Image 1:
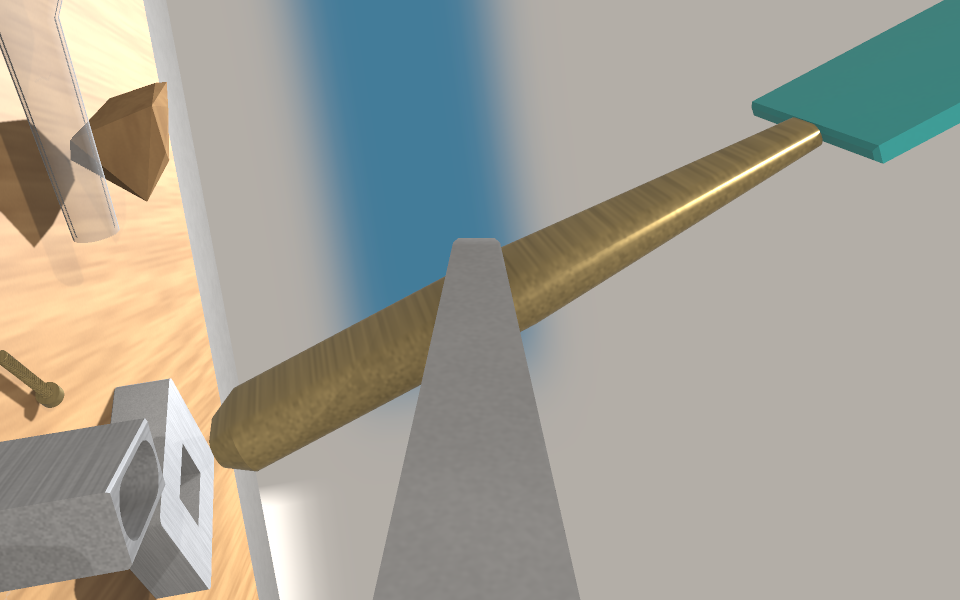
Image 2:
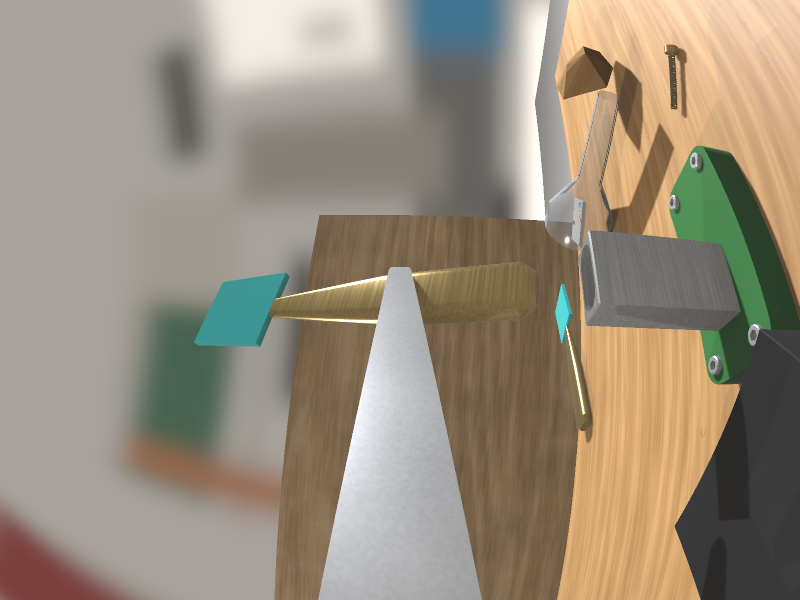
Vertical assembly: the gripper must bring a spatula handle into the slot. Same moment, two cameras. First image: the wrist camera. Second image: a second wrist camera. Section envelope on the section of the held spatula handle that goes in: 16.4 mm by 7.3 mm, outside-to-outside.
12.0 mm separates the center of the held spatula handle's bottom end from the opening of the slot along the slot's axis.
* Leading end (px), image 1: [219, 441]
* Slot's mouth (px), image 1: [140, 488]
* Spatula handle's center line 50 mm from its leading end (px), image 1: [549, 267]
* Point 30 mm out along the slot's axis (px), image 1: [360, 450]
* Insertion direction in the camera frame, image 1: [-0.98, 0.16, -0.07]
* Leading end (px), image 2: [537, 289]
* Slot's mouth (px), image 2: [587, 277]
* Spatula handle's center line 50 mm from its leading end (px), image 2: [367, 301]
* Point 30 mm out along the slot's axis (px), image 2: [466, 271]
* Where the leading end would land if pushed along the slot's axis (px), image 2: [582, 291]
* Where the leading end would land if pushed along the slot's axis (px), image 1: [128, 457]

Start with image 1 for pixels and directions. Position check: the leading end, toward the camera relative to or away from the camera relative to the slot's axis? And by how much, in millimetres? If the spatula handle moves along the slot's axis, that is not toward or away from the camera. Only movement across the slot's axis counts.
Toward, 3.2 mm

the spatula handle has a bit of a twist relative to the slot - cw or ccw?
ccw

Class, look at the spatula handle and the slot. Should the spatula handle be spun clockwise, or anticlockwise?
clockwise

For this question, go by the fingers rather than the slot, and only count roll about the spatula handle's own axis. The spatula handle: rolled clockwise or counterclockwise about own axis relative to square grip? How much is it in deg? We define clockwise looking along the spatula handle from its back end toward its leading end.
Clockwise, 18°

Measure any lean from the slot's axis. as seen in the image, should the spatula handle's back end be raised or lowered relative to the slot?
it should be lowered.

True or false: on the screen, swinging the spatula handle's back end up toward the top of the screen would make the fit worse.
True

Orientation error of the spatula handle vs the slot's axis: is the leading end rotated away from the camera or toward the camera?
Away

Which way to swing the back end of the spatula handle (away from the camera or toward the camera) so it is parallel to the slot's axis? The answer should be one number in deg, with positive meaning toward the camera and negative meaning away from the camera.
-6
